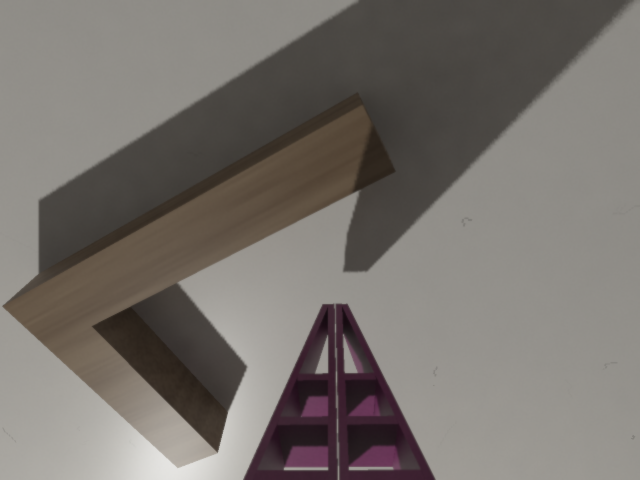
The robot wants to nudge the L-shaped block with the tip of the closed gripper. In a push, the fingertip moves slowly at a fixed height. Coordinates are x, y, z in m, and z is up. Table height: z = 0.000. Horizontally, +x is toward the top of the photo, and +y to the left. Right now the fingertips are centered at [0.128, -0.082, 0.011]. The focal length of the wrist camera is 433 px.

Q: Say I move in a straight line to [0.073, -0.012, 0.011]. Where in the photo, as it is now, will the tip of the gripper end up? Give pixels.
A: [134, 437]

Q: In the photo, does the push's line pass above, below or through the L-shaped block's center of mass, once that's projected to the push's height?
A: Below it

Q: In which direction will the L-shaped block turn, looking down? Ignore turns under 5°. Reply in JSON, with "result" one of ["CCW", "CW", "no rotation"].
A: {"result": "CW"}

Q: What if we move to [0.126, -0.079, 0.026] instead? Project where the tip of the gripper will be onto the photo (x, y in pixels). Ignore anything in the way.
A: [324, 357]

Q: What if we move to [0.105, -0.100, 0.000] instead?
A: [384, 350]

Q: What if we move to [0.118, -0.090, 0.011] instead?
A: [360, 342]
